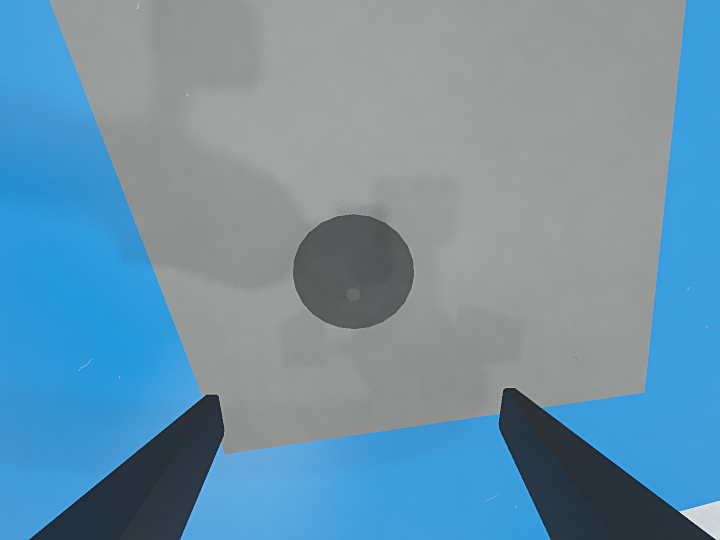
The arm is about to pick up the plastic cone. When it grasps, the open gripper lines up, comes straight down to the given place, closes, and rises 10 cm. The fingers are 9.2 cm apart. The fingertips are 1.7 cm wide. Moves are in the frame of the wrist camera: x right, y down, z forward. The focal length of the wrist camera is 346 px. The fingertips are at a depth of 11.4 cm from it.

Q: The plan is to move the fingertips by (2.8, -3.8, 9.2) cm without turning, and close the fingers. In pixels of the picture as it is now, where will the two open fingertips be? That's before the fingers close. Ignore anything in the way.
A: (330, 284) and (484, 281)

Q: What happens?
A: A finger hits the plastic cone on the way in.

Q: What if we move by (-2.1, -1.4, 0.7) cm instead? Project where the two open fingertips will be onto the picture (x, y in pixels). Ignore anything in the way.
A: (169, 363) and (432, 358)

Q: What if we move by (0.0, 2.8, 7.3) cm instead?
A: (275, 409) and (446, 406)

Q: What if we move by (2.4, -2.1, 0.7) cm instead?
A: (297, 343) and (560, 338)

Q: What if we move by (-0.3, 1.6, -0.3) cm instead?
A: (209, 467) and (497, 460)

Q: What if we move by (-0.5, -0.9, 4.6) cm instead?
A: (251, 352) and (450, 348)

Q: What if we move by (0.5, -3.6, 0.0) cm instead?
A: (237, 303) and (516, 297)
